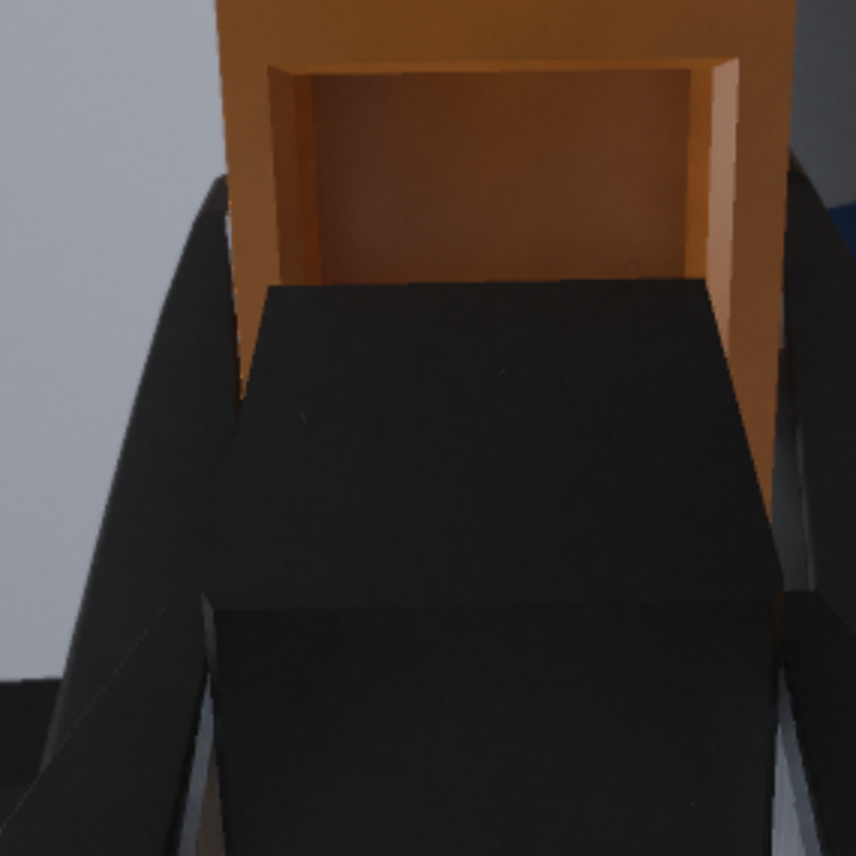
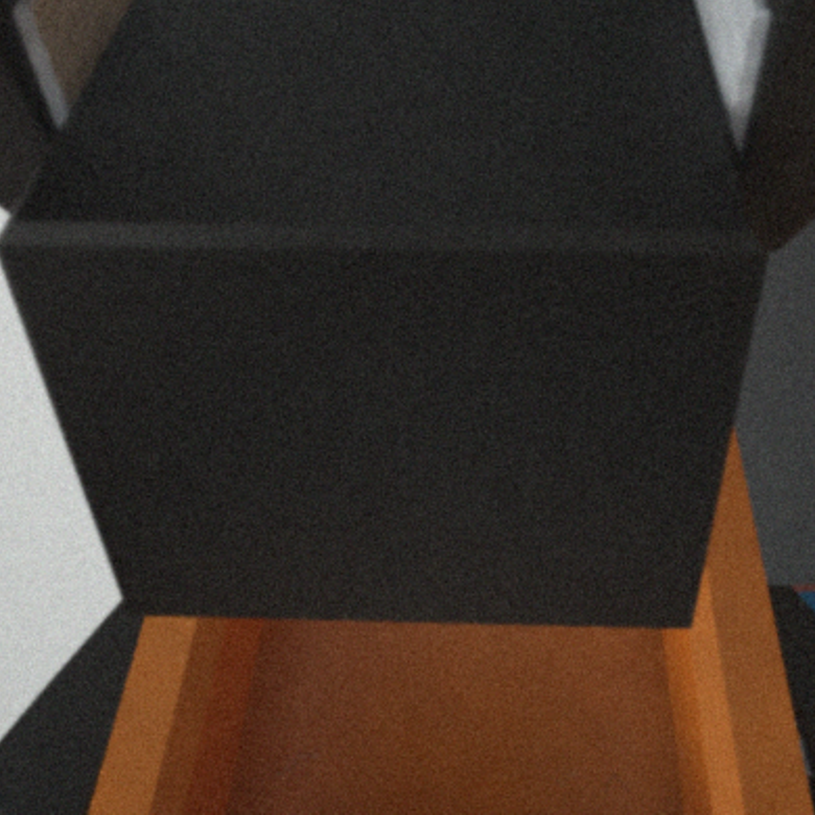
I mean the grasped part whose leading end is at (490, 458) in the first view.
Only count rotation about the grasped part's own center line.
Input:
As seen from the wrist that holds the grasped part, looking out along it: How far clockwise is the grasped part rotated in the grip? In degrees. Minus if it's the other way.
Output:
0
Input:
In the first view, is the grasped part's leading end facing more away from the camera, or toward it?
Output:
away
